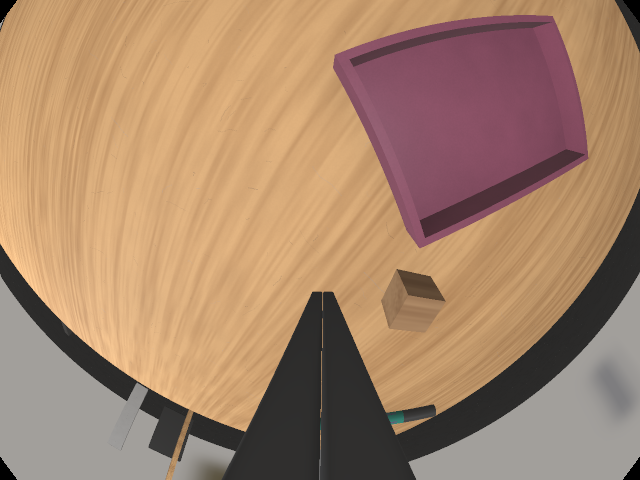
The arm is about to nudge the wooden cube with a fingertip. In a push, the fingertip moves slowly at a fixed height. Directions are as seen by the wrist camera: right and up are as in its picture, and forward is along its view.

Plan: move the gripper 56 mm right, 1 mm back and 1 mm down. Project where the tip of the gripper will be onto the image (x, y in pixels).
(425, 299)

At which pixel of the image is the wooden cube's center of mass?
(411, 301)

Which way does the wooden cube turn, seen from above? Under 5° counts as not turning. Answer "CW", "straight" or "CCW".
CW
